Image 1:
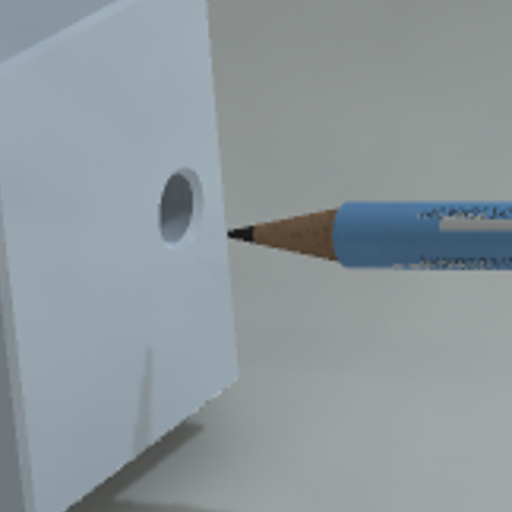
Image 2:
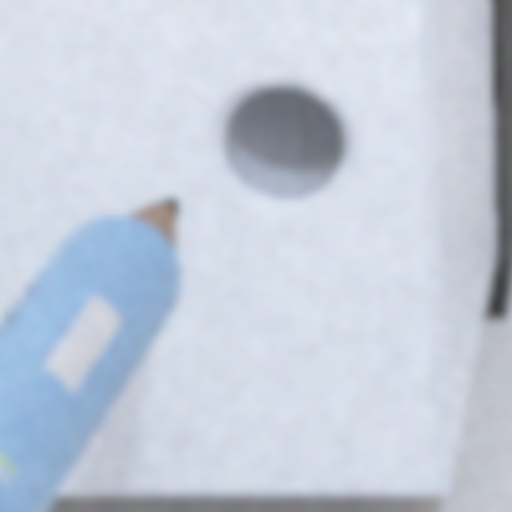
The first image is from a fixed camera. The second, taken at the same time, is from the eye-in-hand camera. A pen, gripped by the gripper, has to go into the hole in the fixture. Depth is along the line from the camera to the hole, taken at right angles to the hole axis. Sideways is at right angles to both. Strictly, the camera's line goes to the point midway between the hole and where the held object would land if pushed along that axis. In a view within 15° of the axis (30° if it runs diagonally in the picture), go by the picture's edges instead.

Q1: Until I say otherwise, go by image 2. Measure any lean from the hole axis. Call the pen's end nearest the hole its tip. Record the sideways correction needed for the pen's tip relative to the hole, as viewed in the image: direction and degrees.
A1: Left, 3°
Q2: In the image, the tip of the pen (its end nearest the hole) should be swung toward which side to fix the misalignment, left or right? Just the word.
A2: left
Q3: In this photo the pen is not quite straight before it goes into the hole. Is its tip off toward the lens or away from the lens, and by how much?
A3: Away from the lens, 6°
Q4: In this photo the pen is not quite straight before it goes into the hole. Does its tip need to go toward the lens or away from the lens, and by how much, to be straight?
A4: Toward the lens, 6°
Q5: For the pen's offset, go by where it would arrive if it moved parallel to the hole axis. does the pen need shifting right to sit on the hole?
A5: yes
